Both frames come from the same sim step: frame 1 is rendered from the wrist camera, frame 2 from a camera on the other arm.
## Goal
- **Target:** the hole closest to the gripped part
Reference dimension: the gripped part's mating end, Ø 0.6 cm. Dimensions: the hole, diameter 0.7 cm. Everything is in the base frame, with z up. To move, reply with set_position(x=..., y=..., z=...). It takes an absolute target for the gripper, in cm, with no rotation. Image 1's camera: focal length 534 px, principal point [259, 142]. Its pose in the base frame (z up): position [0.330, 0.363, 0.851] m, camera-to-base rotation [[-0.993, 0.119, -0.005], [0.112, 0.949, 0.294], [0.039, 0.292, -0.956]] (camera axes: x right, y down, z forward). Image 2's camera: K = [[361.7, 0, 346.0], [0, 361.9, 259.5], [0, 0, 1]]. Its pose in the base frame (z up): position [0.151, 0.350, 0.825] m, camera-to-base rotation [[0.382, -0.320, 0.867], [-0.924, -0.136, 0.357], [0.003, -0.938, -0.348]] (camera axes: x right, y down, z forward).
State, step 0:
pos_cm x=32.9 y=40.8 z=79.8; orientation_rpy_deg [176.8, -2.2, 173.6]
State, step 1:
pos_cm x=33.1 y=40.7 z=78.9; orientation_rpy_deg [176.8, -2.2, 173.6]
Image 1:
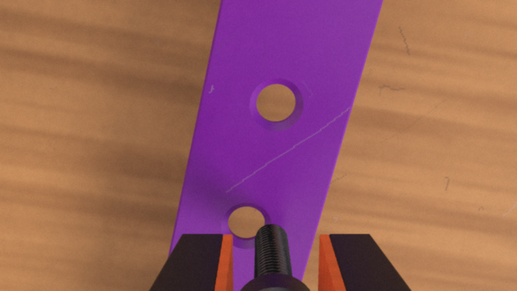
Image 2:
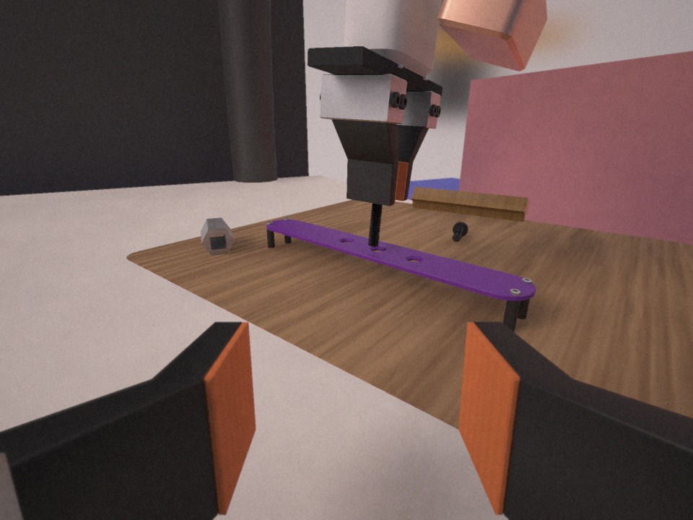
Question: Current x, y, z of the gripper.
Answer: x=33.1 y=40.7 z=78.9

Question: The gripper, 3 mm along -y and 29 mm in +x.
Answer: set_position(x=36.0, y=40.4, z=78.9)

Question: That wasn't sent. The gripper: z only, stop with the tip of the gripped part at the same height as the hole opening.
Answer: set_position(x=33.1, y=40.7, z=78.6)
